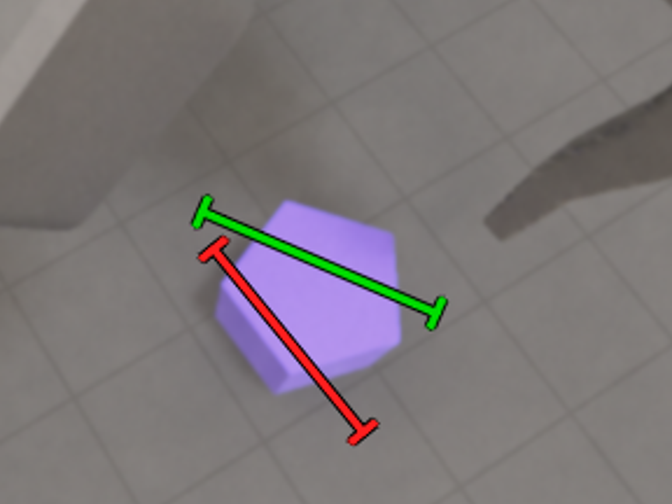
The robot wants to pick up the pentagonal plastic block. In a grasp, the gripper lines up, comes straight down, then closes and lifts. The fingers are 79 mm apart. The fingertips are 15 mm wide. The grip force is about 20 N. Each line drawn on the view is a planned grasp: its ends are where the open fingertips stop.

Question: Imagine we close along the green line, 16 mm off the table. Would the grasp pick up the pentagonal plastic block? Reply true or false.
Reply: true
